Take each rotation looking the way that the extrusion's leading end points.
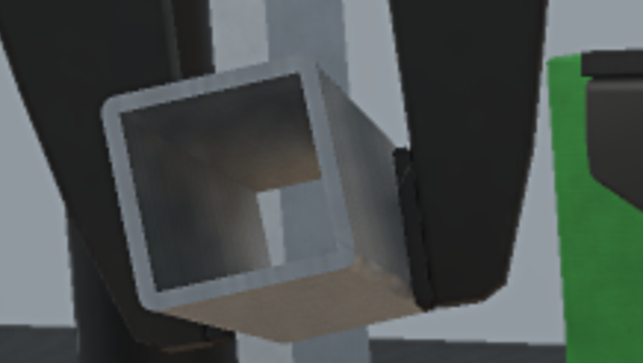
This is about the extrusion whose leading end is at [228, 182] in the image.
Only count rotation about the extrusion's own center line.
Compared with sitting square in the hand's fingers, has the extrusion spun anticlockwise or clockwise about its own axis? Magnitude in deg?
Clockwise, 4 degrees
